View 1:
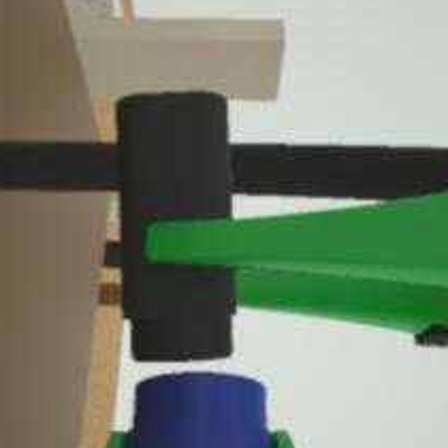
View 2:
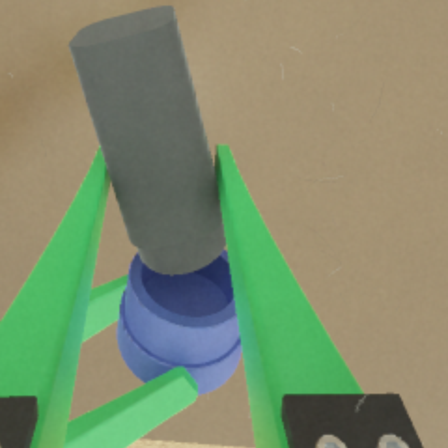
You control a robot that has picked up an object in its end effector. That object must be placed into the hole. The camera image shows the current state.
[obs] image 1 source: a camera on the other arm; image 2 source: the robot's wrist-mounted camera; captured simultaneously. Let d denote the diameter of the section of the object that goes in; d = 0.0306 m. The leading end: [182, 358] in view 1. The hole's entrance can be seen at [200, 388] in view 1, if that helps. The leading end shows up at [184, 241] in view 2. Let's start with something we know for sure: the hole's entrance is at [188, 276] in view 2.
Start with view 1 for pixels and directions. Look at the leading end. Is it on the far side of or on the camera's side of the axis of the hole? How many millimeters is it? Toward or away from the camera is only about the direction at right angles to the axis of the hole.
2.0 mm to the camera's side
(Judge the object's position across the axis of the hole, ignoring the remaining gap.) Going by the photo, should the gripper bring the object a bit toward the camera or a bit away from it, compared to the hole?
A bit away from the camera, 2.0 mm.
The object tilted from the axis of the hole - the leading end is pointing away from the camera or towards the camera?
Away
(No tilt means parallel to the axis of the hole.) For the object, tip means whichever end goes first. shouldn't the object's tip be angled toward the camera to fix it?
yes
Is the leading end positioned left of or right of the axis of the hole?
Left
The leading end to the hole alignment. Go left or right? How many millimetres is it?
5.6 mm right
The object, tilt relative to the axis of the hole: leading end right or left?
Right
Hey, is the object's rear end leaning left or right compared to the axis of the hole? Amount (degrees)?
4 deg left
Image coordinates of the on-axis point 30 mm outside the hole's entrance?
[202, 295]
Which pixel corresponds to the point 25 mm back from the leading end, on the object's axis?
[179, 275]
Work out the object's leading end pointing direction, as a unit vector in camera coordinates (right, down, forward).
[0.04, 1.00, -0.05]
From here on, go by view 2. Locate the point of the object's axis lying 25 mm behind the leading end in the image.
[166, 174]
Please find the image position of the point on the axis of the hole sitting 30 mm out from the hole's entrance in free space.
[202, 195]
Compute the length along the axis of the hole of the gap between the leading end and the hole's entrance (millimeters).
8.5
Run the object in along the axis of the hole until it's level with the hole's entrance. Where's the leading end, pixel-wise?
[181, 262]
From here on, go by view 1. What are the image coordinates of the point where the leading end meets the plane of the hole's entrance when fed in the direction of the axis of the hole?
[181, 386]
